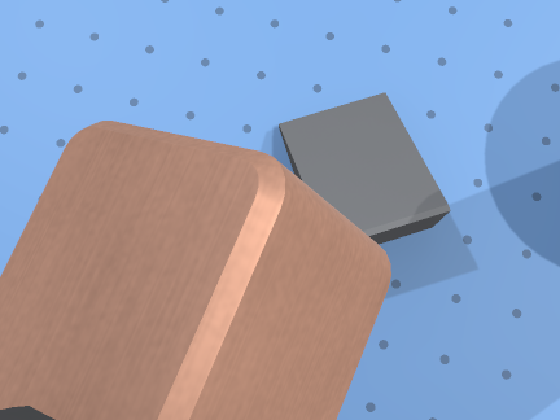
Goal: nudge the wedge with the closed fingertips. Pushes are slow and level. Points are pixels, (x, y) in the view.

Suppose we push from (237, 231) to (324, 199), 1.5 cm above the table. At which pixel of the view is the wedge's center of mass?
(364, 187)

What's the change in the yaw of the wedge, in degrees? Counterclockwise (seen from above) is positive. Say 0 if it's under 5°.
0
